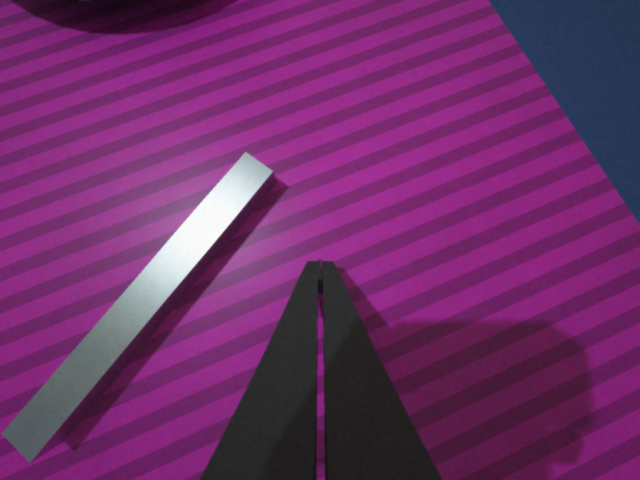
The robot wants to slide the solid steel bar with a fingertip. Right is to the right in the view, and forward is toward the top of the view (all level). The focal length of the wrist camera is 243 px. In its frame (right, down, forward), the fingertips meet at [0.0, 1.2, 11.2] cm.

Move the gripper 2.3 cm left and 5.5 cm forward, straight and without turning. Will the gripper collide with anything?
Yes.
